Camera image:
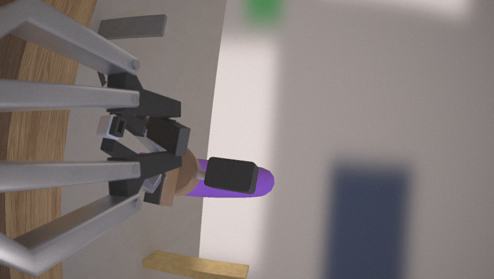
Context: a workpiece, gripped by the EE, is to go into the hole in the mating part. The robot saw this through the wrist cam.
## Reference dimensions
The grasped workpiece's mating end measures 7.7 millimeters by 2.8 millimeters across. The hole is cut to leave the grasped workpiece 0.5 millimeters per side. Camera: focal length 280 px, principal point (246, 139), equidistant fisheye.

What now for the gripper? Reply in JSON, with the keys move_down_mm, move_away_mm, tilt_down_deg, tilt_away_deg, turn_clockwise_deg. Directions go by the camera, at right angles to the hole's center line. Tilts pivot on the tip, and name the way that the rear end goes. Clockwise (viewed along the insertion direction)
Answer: {"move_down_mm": 1.3, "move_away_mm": -4.2, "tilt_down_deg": -17, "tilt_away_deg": 12, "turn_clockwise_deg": 19}
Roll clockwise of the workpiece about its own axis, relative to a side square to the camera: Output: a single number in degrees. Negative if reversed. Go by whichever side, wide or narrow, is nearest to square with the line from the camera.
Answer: -23
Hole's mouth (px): (120, 126)
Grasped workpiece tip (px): (148, 122)
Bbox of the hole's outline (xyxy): [117, 119, 124, 133]
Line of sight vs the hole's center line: 34 degrees
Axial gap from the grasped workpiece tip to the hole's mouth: 26.1 mm
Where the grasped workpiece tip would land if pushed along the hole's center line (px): (125, 124)
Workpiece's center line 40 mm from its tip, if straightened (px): (194, 119)
